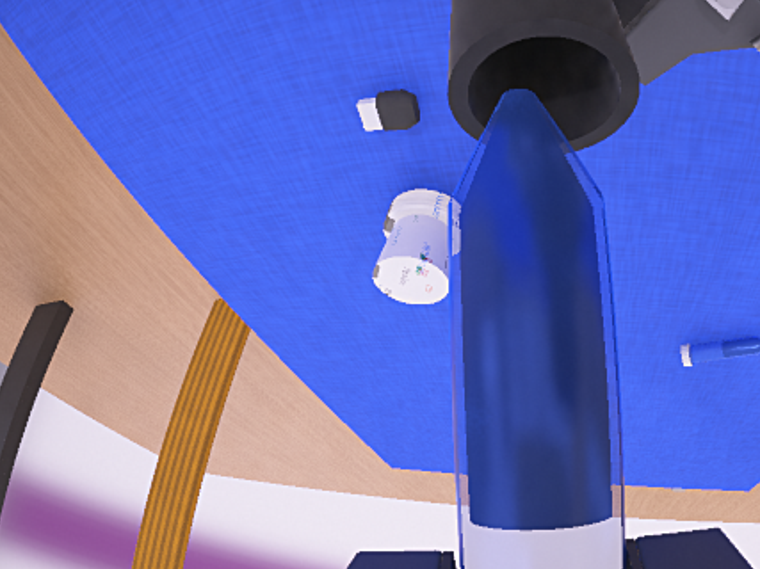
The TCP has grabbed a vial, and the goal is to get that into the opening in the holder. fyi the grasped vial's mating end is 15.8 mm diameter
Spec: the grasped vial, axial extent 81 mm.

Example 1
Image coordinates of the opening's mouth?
[544, 95]
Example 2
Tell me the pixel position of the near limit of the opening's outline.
[538, 36]
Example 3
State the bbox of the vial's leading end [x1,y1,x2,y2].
[501, 88, 536, 109]
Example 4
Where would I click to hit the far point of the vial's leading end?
[520, 108]
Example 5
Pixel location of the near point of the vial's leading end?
[517, 88]
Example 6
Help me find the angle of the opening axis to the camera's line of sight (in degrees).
41.2
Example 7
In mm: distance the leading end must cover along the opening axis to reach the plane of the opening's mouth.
0 mm
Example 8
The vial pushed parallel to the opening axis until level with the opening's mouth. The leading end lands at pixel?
[518, 96]
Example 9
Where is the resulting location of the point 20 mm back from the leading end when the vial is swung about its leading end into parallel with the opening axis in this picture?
[531, 242]
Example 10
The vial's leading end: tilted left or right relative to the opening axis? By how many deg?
1.4 deg right
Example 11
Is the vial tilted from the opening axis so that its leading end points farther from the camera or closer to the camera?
Closer
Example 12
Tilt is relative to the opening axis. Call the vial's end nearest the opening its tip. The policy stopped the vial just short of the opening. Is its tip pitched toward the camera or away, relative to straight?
Its tip is pitched toward the camera.
